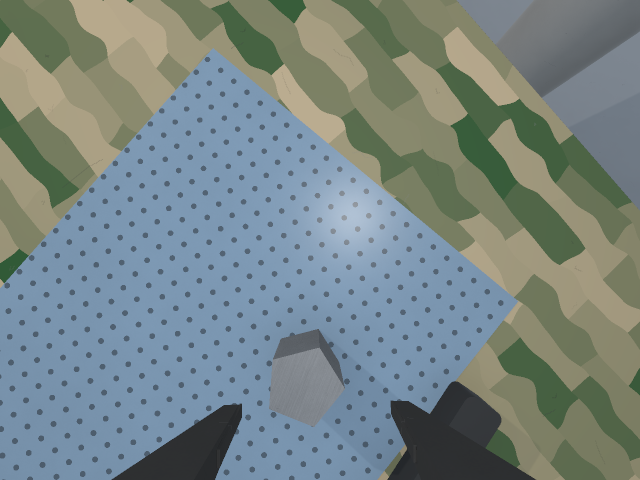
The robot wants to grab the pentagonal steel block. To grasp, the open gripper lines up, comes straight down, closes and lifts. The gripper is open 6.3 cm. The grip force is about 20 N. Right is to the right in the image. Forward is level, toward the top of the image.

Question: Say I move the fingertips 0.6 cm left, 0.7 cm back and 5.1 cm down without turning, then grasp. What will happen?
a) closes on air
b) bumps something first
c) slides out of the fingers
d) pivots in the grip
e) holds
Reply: e

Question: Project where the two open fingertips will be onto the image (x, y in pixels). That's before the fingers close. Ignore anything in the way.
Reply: [252, 375] and [358, 373]

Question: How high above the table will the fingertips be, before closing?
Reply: 1.9 cm
